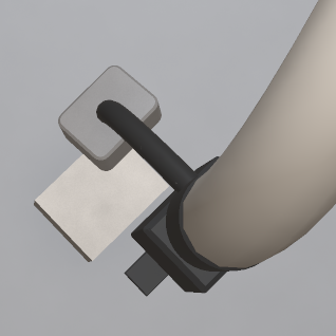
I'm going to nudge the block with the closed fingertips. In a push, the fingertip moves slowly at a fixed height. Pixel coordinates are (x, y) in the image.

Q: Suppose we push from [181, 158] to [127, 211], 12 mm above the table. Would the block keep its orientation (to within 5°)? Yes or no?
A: No
